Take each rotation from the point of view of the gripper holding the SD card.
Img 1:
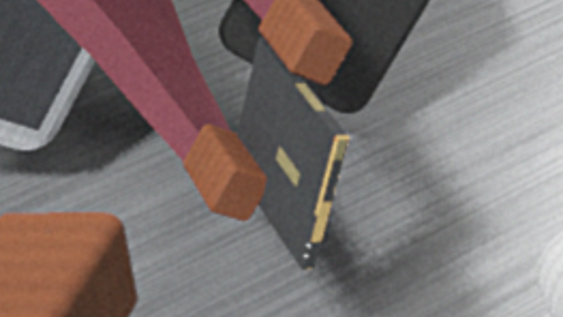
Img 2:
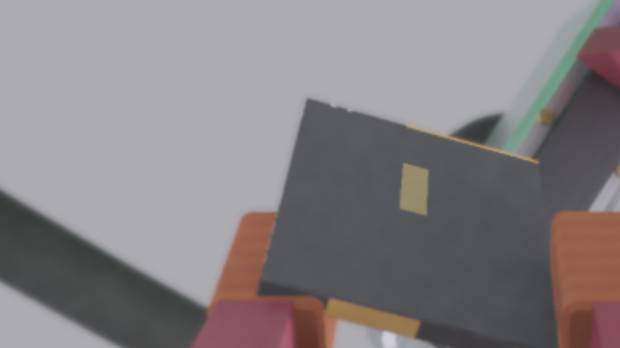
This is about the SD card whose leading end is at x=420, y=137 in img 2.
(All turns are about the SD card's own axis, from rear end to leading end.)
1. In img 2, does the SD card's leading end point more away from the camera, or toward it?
away
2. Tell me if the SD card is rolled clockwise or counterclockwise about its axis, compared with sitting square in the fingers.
clockwise
